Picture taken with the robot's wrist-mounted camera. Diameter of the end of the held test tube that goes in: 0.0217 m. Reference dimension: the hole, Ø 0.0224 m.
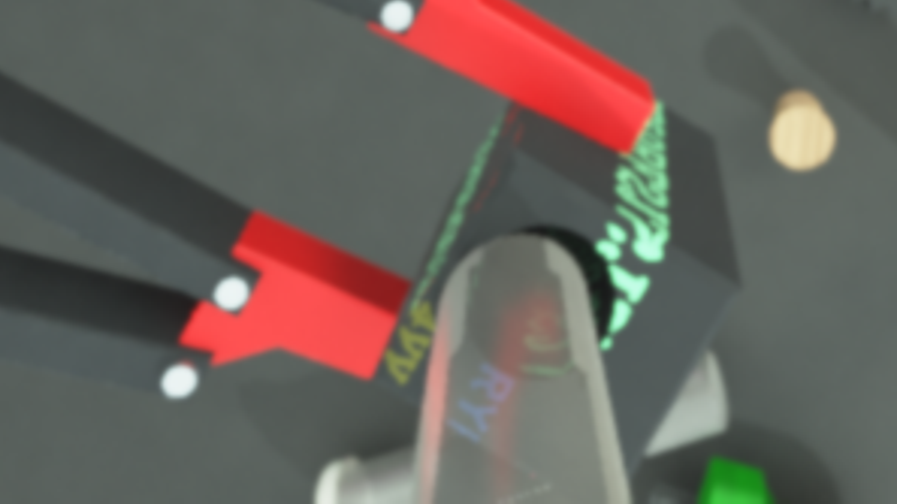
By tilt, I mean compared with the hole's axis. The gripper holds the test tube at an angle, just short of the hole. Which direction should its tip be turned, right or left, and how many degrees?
Right, 6 degrees

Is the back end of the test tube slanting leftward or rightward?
It slants rightward.

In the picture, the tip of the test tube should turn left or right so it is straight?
right

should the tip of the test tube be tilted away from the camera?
no

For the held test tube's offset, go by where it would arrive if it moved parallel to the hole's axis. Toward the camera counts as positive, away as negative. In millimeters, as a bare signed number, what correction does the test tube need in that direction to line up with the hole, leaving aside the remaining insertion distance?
1

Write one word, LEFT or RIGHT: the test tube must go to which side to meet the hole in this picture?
RIGHT
